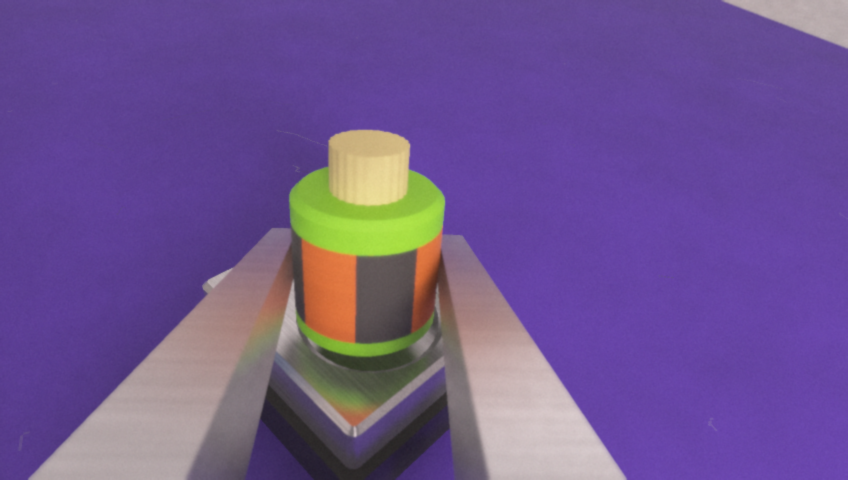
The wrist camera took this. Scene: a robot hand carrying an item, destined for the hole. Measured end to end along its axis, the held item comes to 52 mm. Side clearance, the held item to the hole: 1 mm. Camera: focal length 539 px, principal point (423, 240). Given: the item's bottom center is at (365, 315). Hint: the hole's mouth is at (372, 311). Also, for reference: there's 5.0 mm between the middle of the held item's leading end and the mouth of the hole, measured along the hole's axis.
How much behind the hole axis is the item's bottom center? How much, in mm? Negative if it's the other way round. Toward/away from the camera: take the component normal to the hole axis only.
-6
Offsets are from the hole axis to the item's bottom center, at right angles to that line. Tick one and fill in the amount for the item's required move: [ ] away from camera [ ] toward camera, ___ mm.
Away from camera, 6 mm
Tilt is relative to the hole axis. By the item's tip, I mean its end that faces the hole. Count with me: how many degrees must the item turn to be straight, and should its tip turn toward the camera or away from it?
10 degrees, away from the camera.
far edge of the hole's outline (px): (373, 266)
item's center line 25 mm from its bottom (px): (367, 239)
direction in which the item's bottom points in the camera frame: [-0.07, 0.87, 0.49]
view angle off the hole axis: 43 degrees
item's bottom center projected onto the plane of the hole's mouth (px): (365, 327)
